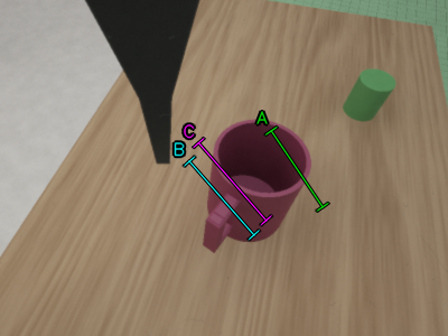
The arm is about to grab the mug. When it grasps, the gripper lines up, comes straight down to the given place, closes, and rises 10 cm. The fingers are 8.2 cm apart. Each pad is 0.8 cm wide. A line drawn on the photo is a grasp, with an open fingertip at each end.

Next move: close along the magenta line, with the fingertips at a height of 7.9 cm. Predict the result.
It slips out as the fingers close.
